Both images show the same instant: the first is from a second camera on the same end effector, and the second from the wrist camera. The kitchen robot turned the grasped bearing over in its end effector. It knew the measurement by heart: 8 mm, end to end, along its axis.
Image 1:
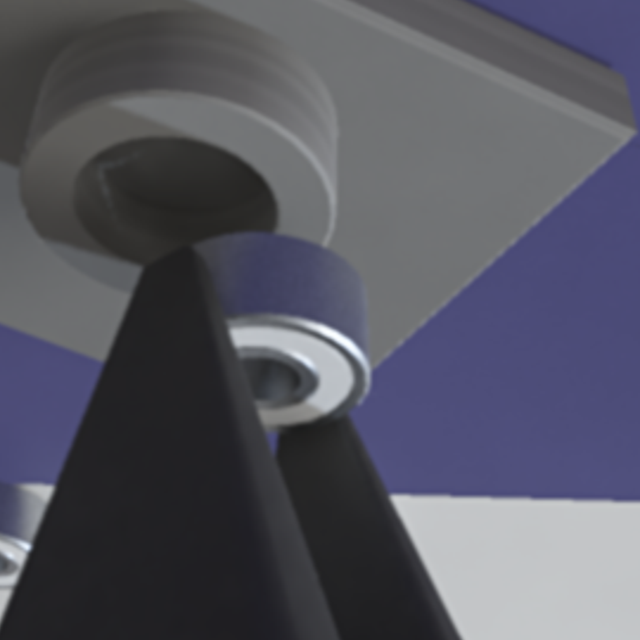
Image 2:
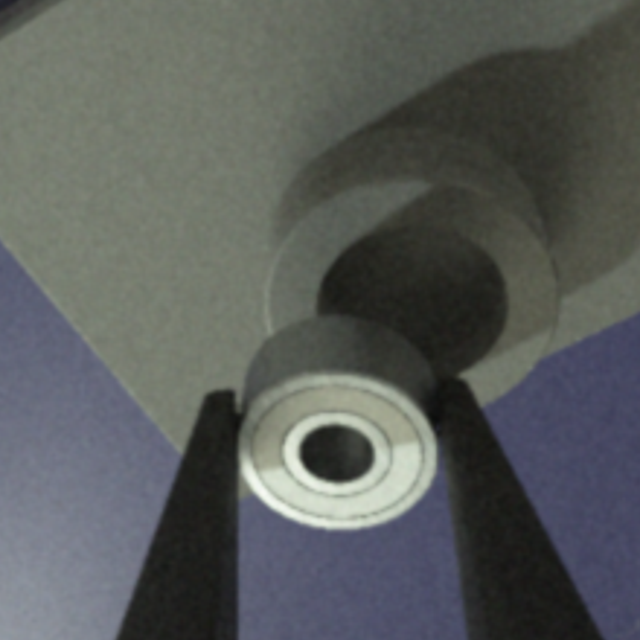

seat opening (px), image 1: (174, 208)
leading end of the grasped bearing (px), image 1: (261, 296)
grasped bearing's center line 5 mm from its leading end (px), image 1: (260, 344)
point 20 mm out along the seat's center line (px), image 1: (147, 396)
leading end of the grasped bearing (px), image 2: (339, 394)
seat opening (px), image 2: (412, 308)
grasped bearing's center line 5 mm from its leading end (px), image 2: (337, 429)
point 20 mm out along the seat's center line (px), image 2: (431, 445)
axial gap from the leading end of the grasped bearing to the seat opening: 7 mm
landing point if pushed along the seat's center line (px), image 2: (337, 352)
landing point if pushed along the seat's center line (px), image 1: (265, 239)
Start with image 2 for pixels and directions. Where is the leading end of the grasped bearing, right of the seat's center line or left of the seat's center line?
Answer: left
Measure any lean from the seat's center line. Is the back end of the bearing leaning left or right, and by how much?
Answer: Left, 3°
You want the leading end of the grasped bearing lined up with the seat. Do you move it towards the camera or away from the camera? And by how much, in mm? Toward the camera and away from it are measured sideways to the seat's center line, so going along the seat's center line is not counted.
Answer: 5 mm towards
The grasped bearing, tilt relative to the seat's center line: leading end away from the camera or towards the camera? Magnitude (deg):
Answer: 0 degrees
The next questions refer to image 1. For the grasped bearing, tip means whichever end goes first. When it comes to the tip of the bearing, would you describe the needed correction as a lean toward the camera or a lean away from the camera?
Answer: Away
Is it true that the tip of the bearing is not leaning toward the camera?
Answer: No
